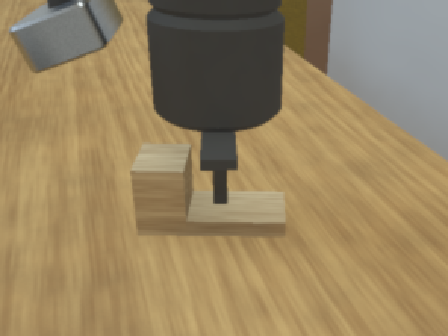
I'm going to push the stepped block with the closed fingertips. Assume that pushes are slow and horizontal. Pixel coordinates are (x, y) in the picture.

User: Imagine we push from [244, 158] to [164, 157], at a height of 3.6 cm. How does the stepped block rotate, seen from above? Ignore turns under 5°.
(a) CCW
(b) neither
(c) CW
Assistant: a
